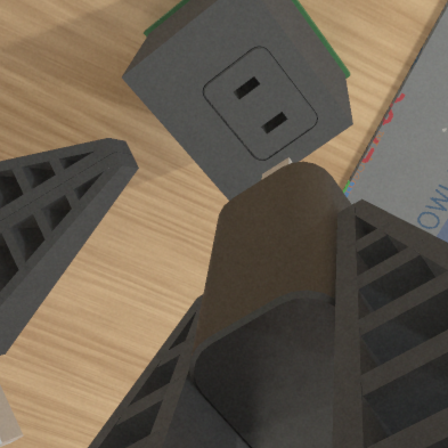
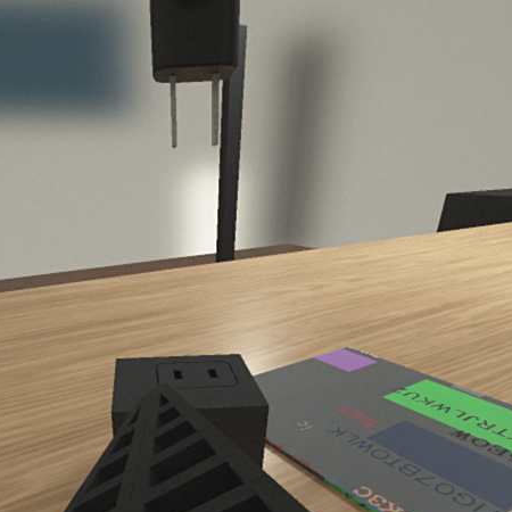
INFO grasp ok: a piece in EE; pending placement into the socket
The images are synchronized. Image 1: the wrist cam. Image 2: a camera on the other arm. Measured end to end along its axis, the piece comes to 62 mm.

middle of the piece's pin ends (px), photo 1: (295, 193)
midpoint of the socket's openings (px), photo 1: (260, 105)
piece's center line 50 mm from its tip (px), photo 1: (297, 334)
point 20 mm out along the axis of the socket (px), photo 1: (257, 131)
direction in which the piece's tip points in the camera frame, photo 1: [0.00, -0.49, 0.87]
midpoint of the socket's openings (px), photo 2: (195, 374)
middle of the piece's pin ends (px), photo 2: (194, 146)
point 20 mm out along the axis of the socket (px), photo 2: (196, 320)
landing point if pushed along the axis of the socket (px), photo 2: (191, 360)
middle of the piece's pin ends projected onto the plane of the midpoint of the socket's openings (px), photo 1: (297, 79)
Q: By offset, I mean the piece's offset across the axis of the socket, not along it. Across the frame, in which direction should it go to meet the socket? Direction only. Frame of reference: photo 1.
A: left
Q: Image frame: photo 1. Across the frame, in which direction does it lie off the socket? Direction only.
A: right
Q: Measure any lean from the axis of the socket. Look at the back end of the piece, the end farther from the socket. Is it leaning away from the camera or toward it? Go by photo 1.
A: Toward it
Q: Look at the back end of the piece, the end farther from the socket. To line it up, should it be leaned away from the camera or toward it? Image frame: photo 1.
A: Away
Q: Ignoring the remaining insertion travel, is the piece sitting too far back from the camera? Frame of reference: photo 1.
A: No.
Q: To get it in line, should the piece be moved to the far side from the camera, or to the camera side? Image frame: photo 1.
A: To the far side from the camera, 8.4 mm.
